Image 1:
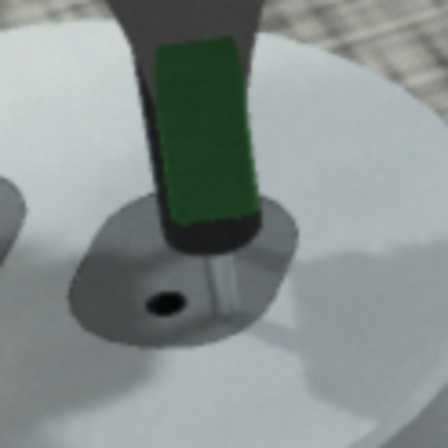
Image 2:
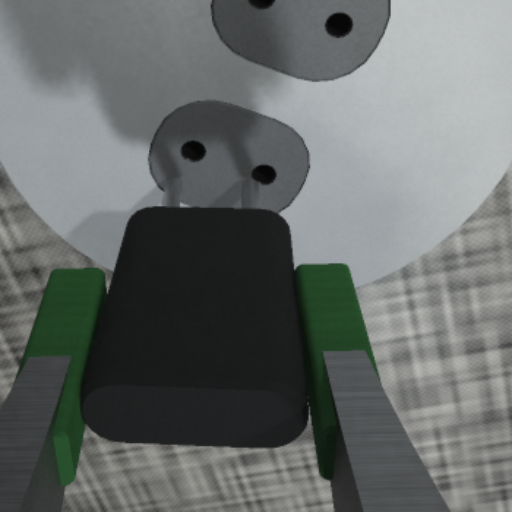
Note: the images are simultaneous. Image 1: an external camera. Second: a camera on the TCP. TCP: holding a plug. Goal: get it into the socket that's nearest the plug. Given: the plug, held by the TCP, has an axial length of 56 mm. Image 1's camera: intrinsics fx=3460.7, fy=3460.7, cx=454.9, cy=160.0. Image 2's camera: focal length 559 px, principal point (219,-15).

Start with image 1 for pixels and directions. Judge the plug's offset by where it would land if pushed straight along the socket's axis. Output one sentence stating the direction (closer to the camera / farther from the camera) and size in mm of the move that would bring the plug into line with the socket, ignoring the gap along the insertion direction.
Move it 4.1 mm farther from the camera.

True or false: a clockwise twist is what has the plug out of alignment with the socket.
False

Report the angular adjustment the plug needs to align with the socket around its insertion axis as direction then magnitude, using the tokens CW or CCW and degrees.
CW 22

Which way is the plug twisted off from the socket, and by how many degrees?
Counterclockwise, 22°

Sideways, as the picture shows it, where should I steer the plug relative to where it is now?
Further left

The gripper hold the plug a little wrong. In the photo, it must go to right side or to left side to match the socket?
Left side
